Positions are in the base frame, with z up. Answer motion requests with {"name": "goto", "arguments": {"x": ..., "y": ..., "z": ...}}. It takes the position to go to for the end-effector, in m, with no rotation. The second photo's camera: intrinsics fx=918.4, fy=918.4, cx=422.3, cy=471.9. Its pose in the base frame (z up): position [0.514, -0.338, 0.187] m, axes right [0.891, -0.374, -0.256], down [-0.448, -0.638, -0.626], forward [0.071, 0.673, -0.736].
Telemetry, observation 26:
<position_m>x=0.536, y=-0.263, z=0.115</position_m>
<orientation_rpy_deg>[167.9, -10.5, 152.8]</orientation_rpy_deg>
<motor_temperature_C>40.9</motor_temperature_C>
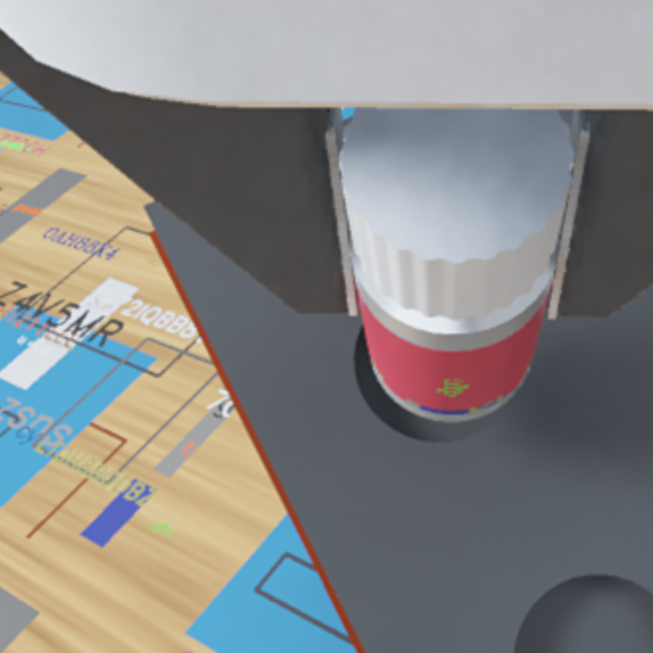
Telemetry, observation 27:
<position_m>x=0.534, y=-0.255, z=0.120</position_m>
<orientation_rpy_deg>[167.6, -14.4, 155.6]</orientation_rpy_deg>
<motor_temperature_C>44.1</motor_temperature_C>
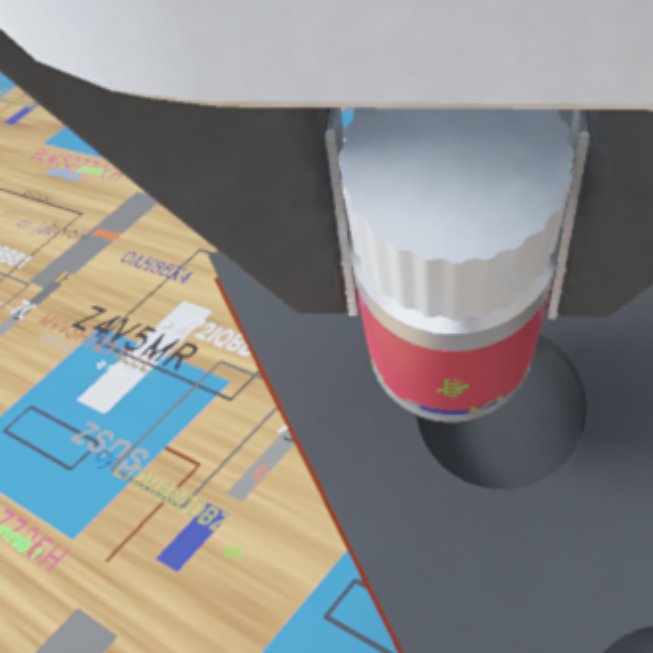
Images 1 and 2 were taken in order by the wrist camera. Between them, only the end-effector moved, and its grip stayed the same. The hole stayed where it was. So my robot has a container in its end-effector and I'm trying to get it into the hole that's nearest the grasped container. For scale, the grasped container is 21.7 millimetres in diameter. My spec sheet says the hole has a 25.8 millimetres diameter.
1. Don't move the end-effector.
{"name": "goto", "arguments": {"x": 0.534, "y": -0.255, "z": 0.120}}
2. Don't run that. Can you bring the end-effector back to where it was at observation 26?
{"name": "goto", "arguments": {"x": 0.536, "y": -0.263, "z": 0.115}}
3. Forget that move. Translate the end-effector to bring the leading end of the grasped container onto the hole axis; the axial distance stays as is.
{"name": "goto", "arguments": {"x": 0.539, "y": -0.261, "z": 0.117}}
